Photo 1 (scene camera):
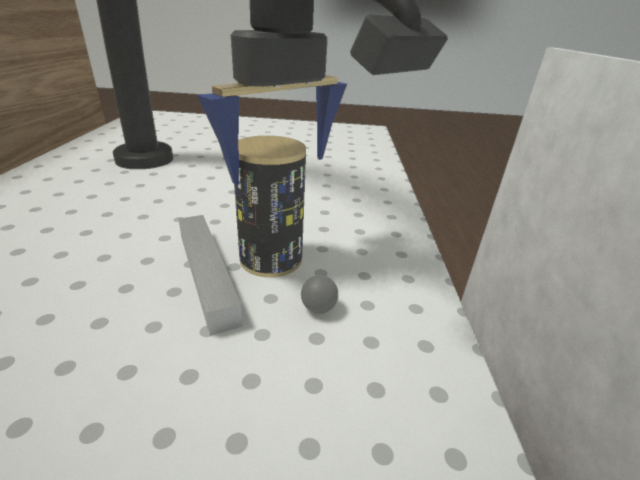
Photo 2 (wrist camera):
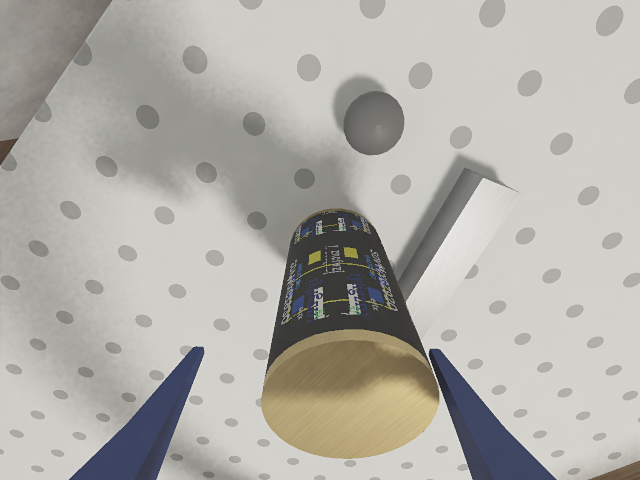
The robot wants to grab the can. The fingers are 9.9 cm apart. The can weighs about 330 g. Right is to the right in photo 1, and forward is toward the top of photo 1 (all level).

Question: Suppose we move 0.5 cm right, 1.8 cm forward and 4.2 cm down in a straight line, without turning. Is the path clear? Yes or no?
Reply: No
